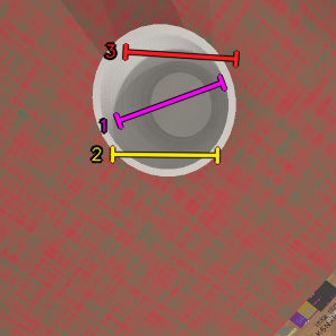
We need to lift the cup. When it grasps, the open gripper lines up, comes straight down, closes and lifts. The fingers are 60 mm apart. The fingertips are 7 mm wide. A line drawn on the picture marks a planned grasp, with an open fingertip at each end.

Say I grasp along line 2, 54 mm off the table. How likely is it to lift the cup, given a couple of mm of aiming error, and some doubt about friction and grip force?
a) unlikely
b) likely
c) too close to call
a
